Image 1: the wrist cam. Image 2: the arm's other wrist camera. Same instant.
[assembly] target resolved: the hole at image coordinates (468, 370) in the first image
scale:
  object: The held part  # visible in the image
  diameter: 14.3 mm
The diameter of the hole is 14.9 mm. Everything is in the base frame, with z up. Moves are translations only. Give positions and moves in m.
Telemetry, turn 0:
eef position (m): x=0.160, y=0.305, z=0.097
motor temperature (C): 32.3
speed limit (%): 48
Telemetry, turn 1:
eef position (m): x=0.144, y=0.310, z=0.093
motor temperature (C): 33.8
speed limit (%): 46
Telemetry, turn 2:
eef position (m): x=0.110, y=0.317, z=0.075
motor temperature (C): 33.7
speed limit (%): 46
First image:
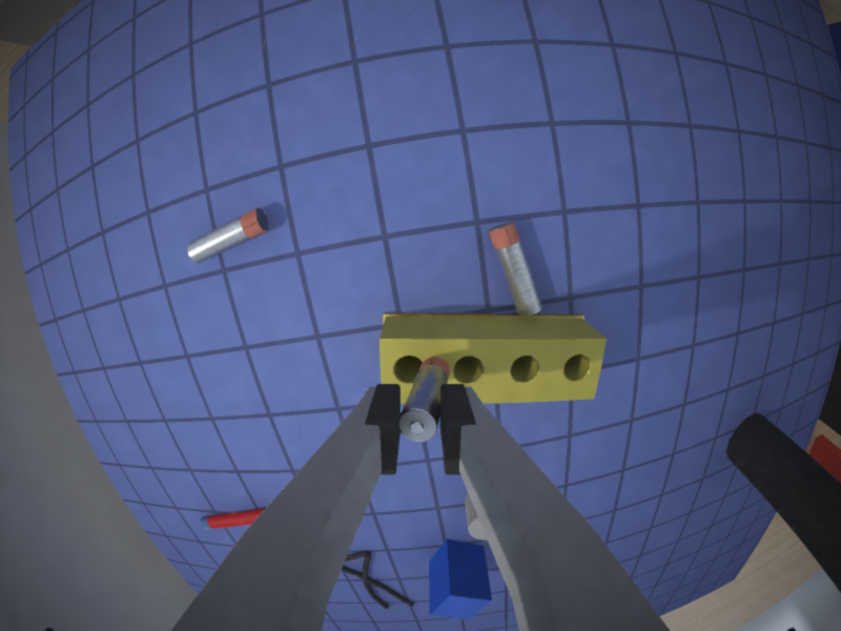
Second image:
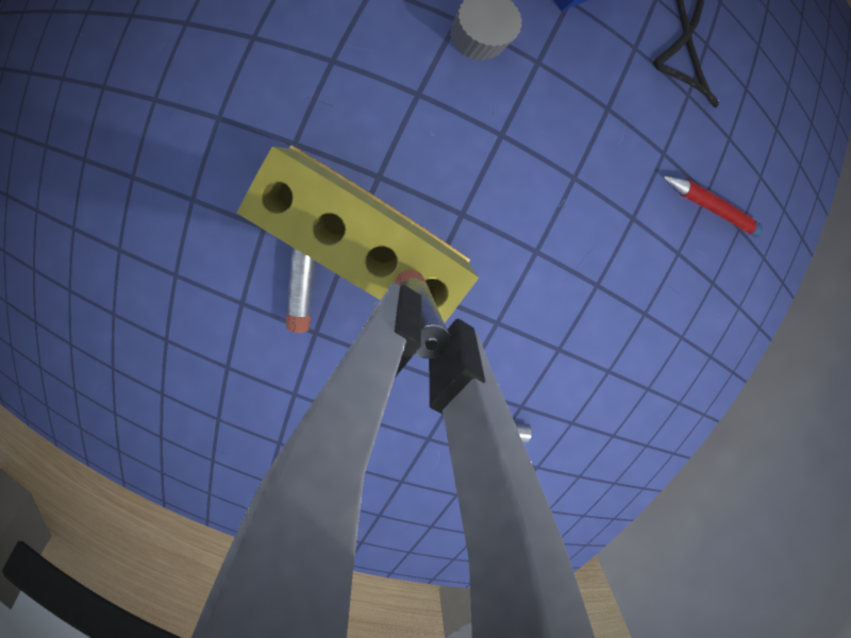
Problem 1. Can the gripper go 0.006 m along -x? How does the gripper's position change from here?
x=-0.006, y=0.000, z=0.000
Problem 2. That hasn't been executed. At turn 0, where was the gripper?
x=0.160, y=0.305, z=0.097
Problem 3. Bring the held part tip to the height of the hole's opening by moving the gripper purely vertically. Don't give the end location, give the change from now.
x=0.000, y=0.000, z=-0.002
